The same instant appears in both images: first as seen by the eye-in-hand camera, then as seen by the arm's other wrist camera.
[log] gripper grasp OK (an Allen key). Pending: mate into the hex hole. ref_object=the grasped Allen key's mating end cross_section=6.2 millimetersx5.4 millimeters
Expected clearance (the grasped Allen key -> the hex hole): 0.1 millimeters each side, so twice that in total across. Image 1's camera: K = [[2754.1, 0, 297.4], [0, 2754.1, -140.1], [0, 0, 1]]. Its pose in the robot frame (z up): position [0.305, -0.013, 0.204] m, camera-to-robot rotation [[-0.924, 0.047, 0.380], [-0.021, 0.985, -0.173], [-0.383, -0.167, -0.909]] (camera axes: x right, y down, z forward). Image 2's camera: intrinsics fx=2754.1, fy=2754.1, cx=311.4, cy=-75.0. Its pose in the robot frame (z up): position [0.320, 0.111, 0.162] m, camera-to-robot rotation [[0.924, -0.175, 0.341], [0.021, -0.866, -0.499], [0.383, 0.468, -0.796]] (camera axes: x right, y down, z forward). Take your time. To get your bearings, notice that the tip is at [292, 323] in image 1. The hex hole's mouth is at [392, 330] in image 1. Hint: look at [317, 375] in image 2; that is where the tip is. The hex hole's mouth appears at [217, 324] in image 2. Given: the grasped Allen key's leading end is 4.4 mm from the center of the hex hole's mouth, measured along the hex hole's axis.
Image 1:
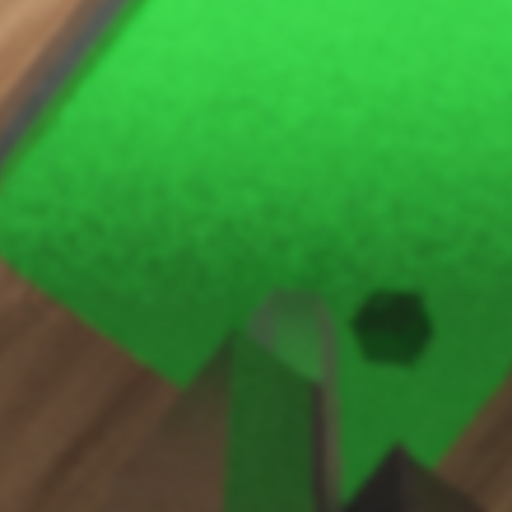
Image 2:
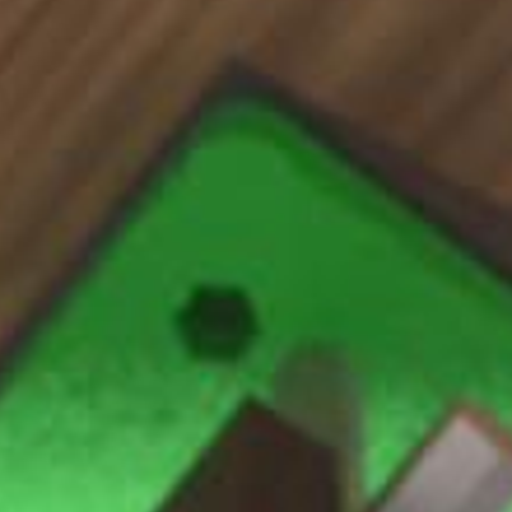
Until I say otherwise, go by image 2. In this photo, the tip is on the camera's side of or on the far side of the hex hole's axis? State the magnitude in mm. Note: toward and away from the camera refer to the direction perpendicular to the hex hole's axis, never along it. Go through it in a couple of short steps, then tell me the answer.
Image 2: tip at [317, 375], hex hole at [217, 324]
Image 1: tip at [292, 323], hex hole at [392, 330]
Let g be the gap along the axis, d the offset away from image 2's camera, and s the offset to the right in image 2
s ≈ 7.7 mm
In image 2 it looks 1.9 mm out along the axis: 0.32 g + 0.94 d - 0.06 s = 1.9
In image 1 it looks -1.9 mm out along the axis: 0.34 g - 0.88 d - 0.34 s = -1.9
Solving: g = 4.6 mm, d = 1.0 mm
=> Far side, 1.0 mm
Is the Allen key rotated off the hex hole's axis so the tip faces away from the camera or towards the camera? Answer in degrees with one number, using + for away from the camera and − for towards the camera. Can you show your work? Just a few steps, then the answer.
Tip at [317, 375]
10 mm back along its center line: [317, 424]
If it were straight, that would be at [312, 425]
The difference has a component of 1.5 px towards the camera
At about 14.17 px/mm, that's 1.5 / 14.17 = 0.1 mm
Its back end leans asin(0.1 / 10) = 1° that way, so its tip points away from the camera
=> 1
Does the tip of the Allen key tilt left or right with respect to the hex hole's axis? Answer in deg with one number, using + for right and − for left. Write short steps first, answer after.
Tip at [317, 375]
10 mm back along its center line: [317, 424]
If it were straight, that would be at [312, 425]
The difference has a component of 5.6 px right
At about 14.91 px/mm, that's 5.6 / 14.91 = 0.4 mm
Its back end leans asin(0.4 / 10) = 2° that way, so its tip points left
=> -2
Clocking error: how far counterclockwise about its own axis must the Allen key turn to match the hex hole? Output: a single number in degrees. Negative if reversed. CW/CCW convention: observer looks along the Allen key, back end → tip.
0
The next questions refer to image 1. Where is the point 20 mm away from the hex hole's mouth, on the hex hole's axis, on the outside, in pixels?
[414, 433]
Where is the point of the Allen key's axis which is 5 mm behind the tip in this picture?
[292, 348]
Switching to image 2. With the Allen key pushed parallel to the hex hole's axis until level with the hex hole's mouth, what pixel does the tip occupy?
[319, 354]
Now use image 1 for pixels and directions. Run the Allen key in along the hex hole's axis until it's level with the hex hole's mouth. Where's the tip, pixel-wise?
[289, 303]
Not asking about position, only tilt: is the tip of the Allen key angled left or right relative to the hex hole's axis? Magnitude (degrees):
Right, 2°
